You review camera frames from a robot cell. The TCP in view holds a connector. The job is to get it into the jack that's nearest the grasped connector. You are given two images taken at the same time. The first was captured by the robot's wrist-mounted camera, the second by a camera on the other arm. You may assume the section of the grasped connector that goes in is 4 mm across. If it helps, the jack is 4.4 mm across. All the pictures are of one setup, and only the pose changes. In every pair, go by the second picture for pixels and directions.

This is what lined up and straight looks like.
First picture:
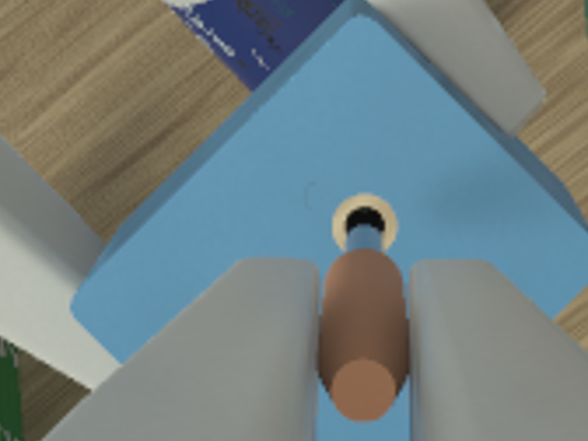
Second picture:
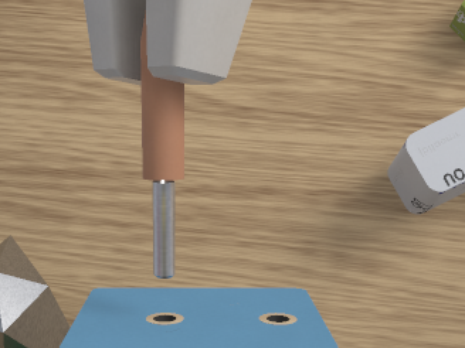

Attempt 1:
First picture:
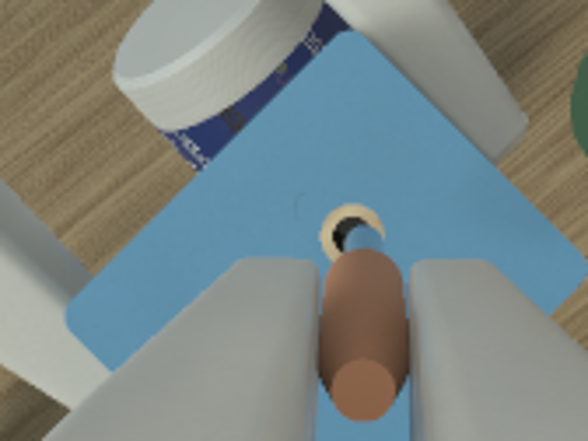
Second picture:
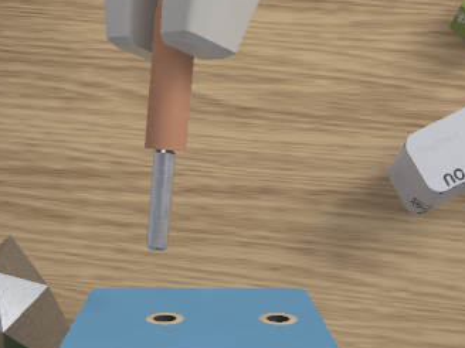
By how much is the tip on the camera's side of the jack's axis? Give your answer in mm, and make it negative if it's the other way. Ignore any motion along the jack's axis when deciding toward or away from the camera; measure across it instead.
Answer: -0.6
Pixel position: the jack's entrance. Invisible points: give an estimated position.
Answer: (164, 318)

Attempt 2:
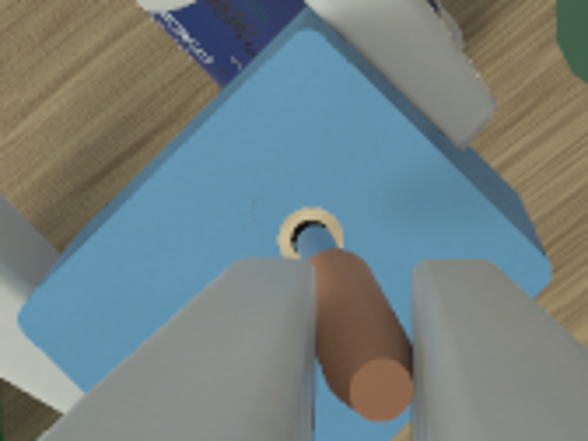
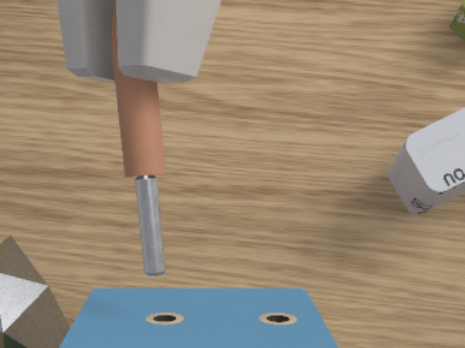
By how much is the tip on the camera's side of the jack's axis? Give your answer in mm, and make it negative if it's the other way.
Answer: 0.5
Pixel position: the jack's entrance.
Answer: (164, 318)

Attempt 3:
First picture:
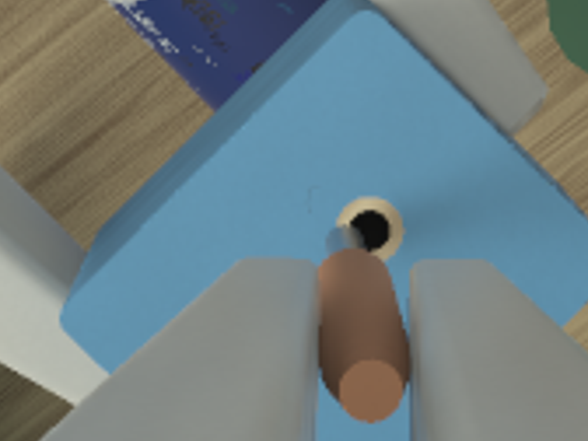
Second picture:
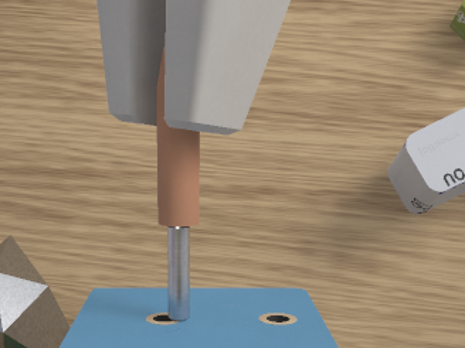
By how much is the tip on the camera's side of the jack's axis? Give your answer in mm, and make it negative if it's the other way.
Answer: 1.1
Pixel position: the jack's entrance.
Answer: (164, 318)
